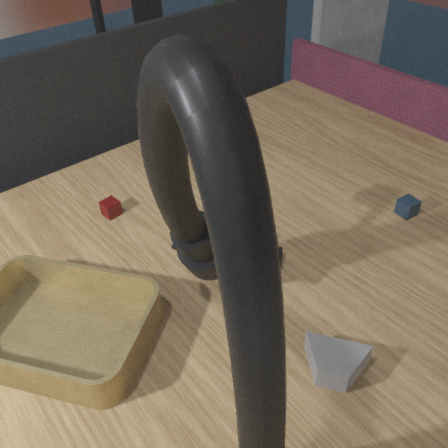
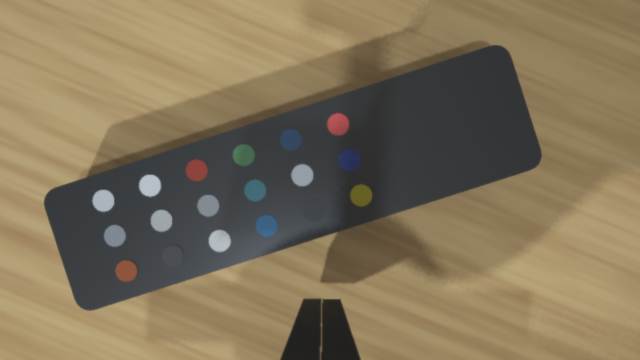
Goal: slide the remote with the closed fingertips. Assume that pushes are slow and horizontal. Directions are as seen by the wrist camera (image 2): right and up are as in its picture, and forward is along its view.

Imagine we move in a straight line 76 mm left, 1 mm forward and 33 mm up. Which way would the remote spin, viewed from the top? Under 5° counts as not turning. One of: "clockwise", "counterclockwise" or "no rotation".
clockwise

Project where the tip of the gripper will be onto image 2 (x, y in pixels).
(104, 210)

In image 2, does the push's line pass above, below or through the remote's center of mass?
Below it
